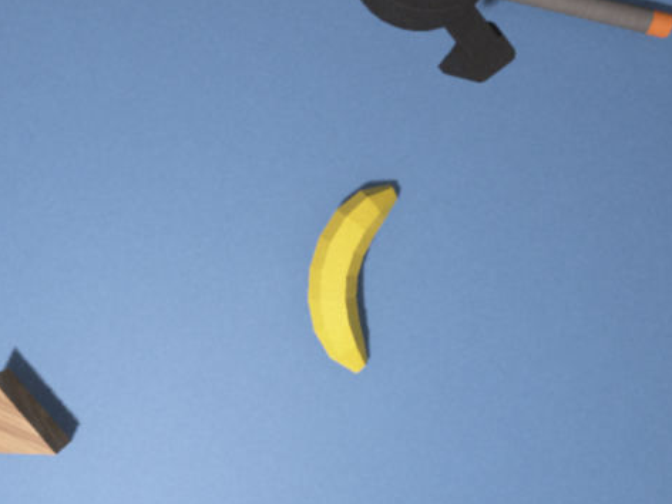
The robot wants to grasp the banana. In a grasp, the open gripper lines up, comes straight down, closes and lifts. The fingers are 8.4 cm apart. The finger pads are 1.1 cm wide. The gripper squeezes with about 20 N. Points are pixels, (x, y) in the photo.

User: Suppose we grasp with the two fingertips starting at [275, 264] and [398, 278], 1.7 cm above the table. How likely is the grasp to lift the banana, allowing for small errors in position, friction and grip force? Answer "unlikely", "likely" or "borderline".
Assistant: borderline
